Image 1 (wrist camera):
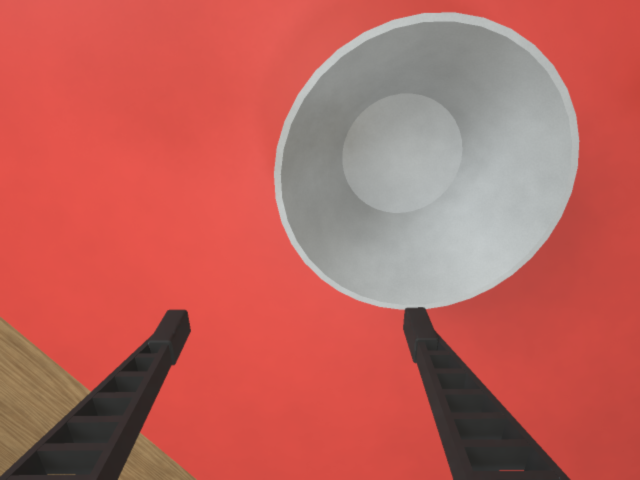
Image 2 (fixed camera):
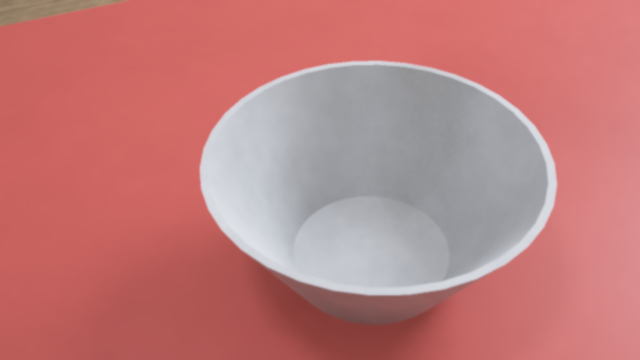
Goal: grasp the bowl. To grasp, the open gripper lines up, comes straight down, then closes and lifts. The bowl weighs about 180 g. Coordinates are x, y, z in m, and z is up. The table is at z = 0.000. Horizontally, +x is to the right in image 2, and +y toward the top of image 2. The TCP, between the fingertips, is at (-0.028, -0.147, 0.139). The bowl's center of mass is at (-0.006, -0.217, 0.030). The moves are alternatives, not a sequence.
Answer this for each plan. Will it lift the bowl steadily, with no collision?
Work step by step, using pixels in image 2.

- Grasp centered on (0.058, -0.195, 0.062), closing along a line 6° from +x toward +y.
Open fingertips: (419, 139) and (592, 126)
Their height above the table: 0.062 m
Way in: clear.
The fingers overlap it by 0.005 m from their tips.
Width at the pads: 0.008 m
Once gripped, the pads press on it about 15° from head-on.
Weight: about 180 g
Center of mass: (372, 214), 0.076 m horizontally from the middle of where it's gripped
That's more twist than the pads can resist.
Answer: No

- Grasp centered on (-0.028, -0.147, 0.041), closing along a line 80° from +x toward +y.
Open fingertips: (312, 159) and (339, 68)
Their height above the table: 0.041 m
Way in: clear.
The fingers overlap it by 0.026 m from their tips.
Width at the pads: 0.022 m
Once gripped, the pads press on it about 30° from head-on.
Weight: about 180 g
Center of mass: (372, 214), 0.070 m horizontally from the middle of where it's gripped
That's more twist than the pads can resist.
Answer: No
